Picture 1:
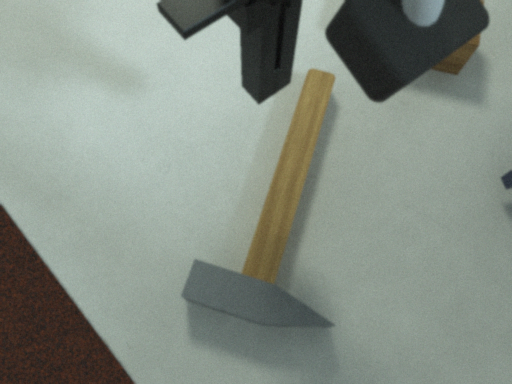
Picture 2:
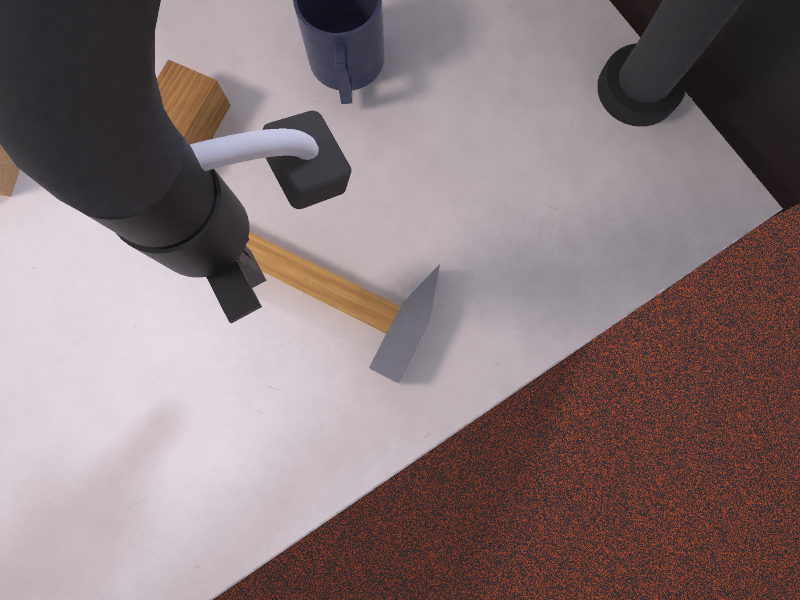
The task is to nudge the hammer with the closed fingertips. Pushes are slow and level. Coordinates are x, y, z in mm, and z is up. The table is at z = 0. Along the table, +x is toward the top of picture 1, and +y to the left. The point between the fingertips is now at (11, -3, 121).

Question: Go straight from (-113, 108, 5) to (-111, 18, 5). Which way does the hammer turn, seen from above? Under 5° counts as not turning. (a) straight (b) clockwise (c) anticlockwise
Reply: a
